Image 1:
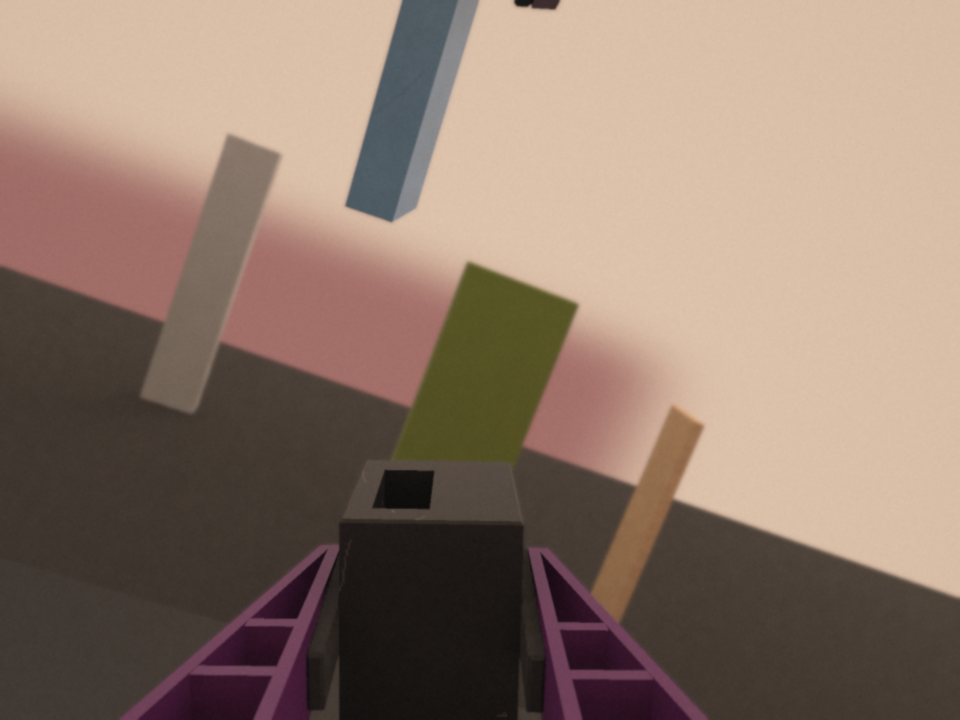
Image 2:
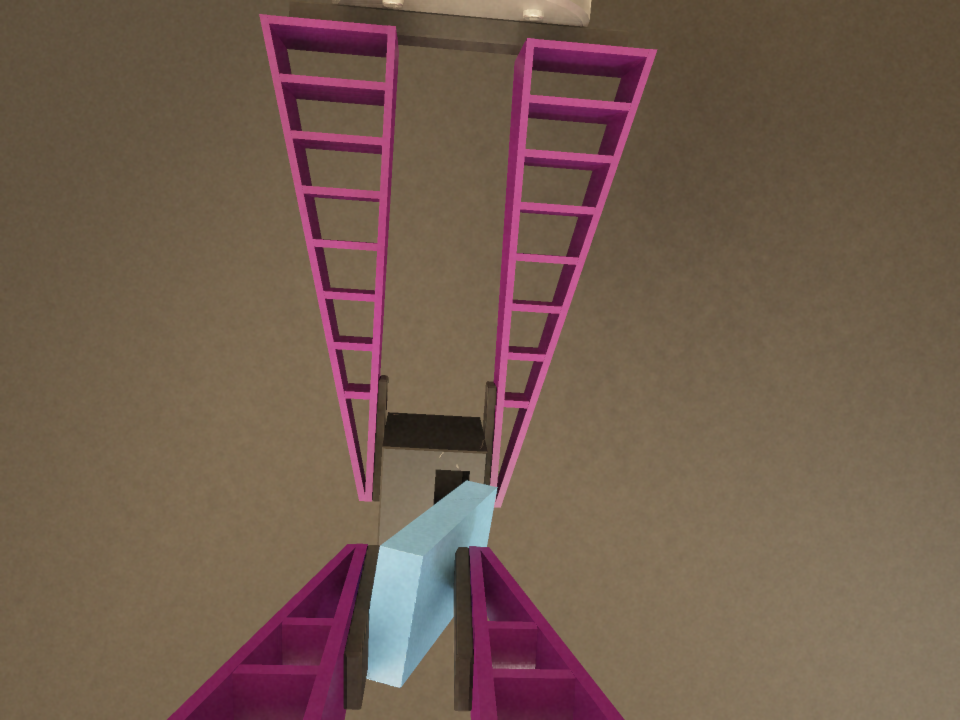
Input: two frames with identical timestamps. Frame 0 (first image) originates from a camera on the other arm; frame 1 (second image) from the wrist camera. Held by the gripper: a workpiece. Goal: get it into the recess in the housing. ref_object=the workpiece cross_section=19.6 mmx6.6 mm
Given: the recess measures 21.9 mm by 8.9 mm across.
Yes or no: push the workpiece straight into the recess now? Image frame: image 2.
No. Tilt the workpiece's tail end 14.9° right and 11.9° away from the camera, pivoting on its leading end. Roll it 5.0° counterclockwise, as seen from its tail end. Shift the workpiece 5.0 mm left and 13.7 mm away from the camera. Then guide it straight in.
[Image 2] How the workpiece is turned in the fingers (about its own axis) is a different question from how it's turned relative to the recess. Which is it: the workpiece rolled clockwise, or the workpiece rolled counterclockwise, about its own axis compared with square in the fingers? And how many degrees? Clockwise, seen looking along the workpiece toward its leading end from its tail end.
8.2° clockwise
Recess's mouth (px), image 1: [405, 488]
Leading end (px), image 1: [383, 207]
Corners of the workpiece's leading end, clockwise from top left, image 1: [344, 206], [375, 194], [416, 208], [392, 223]
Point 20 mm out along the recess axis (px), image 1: [406, 368]
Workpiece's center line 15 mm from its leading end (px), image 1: [414, 102]
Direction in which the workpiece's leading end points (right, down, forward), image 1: [-0.31, 0.91, 0.28]
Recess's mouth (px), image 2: [450, 510]
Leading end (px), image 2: [473, 530]
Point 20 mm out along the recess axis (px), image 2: [452, 542]
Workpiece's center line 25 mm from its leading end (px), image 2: [442, 562]
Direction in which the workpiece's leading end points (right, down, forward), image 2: [0.22, -0.04, 0.98]
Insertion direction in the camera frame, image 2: [-0.06, -0.22, 0.97]
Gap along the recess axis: 45.0 mm
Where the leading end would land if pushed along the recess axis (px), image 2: [464, 458]
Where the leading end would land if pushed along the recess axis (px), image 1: [381, 515]
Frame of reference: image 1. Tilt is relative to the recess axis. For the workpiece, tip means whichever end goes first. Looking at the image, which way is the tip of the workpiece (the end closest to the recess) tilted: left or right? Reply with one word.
left
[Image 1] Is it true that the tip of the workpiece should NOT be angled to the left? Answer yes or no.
yes
